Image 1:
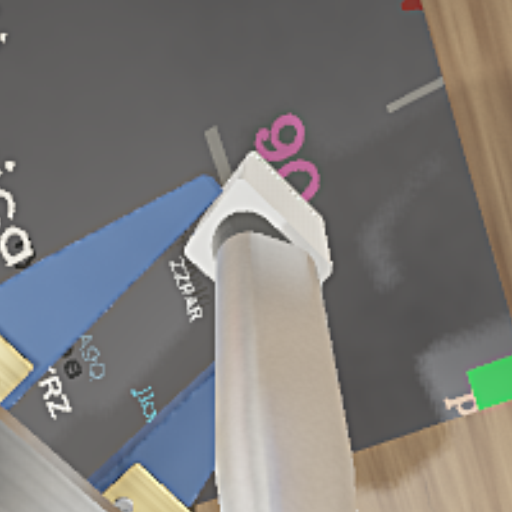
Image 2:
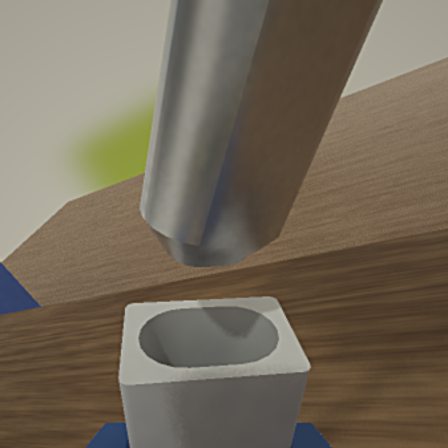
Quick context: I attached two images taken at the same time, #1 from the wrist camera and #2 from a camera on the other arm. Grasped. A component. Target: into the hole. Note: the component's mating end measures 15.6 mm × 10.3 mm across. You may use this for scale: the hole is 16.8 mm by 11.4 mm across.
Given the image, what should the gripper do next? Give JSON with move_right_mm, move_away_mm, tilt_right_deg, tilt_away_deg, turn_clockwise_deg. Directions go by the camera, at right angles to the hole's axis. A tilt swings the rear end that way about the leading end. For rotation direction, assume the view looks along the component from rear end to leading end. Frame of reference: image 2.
{"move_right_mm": 0.8, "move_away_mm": -2.6, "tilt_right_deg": -14, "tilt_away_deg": 7, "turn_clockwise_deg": 22}
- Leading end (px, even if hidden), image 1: [265, 259]
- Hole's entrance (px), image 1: [258, 260]
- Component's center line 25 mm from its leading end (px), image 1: [274, 351]
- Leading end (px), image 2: [204, 249]
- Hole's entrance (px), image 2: [209, 333]
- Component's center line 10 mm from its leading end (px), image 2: [231, 159]
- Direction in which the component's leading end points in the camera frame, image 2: [-0.26, 0.72, 0.65]
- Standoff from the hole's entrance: 9.7 mm
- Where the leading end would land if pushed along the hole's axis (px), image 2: [203, 320]
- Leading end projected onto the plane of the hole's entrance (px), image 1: [267, 245]

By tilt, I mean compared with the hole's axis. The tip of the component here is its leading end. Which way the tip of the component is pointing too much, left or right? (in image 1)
It points too much to the left.

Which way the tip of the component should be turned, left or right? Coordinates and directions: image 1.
It should be turned to the right.

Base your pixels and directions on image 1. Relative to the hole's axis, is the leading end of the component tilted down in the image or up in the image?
Up
